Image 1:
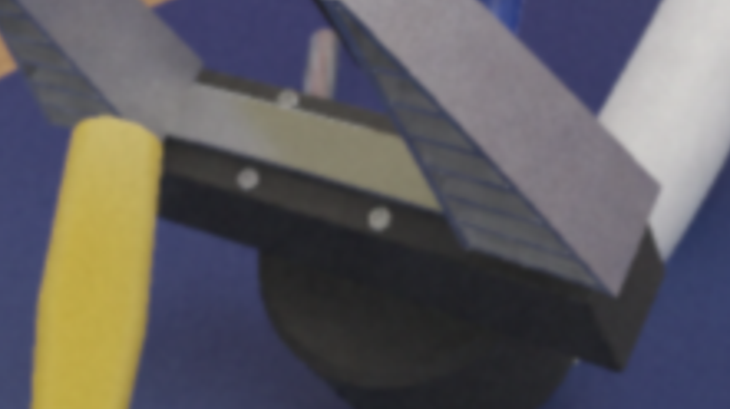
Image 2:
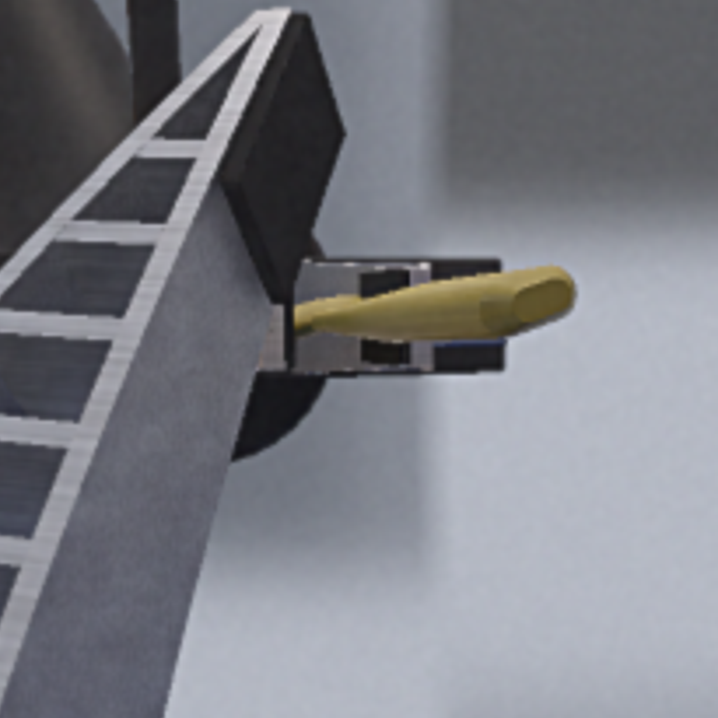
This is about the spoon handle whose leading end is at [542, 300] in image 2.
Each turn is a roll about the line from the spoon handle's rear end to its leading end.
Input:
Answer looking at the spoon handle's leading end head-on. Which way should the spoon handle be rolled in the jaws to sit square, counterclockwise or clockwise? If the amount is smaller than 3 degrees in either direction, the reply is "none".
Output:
clockwise
